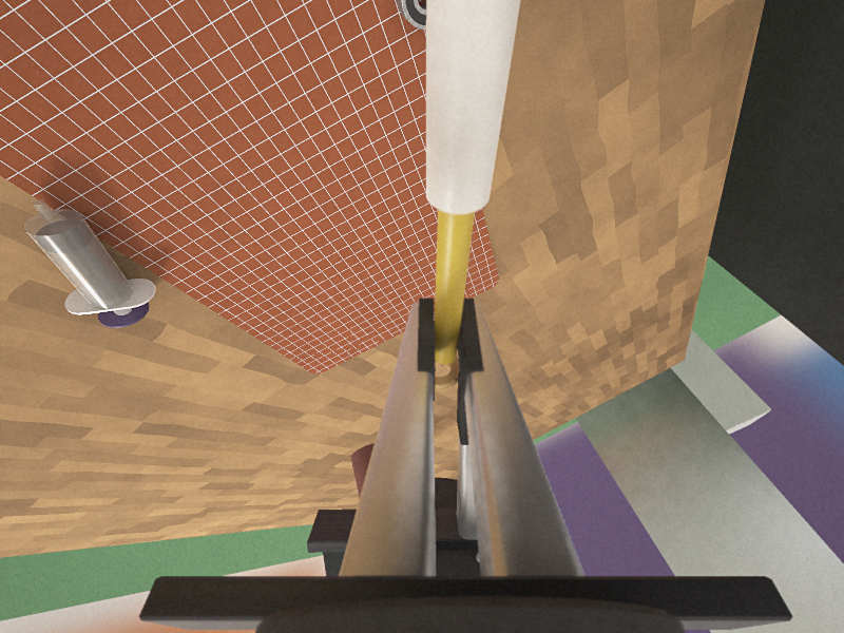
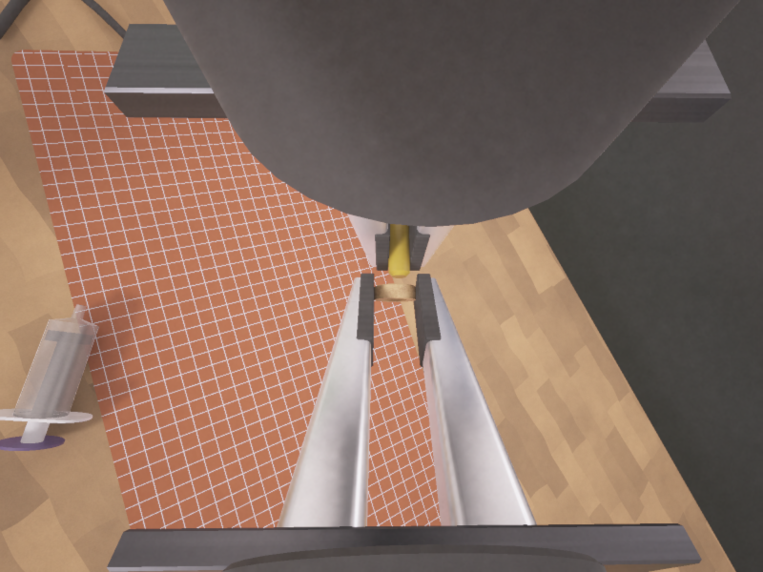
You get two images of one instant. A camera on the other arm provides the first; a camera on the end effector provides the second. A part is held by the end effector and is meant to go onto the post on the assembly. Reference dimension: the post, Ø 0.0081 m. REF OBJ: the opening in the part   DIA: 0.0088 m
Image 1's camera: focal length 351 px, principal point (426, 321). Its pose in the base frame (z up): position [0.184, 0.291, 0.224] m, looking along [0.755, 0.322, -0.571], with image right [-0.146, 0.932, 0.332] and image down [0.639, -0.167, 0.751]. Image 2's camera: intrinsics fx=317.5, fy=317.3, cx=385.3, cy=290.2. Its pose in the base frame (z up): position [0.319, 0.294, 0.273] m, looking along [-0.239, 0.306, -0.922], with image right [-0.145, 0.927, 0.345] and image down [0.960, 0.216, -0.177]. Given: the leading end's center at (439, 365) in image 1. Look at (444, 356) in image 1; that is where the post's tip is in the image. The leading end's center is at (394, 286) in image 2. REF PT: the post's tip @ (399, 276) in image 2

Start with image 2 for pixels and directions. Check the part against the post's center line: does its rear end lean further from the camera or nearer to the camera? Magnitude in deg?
5° further

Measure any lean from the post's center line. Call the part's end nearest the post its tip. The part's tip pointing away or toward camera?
toward

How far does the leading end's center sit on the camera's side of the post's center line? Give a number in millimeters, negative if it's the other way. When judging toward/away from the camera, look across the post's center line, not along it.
+1.1

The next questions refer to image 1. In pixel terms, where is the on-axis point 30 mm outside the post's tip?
(441, 396)

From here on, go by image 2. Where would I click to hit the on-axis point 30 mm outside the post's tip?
(399, 357)

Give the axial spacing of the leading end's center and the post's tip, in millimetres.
4.2

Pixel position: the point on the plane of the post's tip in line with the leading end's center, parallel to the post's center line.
(394, 275)

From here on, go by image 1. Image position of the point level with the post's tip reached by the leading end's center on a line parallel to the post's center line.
(439, 359)

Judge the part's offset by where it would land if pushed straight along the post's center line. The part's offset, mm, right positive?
-1.6 mm

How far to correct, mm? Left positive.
-1.6 mm
